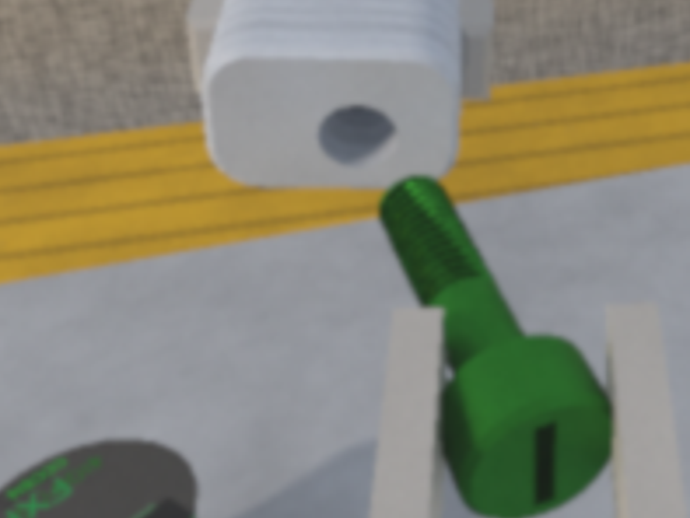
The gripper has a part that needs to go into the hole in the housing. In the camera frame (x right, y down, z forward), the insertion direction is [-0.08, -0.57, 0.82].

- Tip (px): (411, 202)
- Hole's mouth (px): (358, 137)
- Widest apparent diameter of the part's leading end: 71 px
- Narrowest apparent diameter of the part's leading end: 51 px
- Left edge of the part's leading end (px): (377, 207)
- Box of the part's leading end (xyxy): [377, 173, 444, 229]
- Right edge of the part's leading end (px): (444, 196)
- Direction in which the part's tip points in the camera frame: [-0.40, -0.50, 0.76]
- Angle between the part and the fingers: 22°
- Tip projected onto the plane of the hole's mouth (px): (414, 128)
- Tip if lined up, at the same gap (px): (350, 211)
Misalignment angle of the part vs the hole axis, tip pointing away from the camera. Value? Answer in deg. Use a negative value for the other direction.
+4
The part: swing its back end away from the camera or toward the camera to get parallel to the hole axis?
Away
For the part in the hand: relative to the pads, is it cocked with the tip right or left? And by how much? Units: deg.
Left, 22°
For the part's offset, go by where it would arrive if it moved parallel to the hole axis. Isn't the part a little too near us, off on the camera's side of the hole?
Yes
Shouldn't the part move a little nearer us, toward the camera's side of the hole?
No
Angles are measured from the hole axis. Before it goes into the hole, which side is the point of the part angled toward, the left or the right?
It's angled toward the left.
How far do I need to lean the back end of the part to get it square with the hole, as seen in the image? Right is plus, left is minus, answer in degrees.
-19°
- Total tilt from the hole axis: 20°
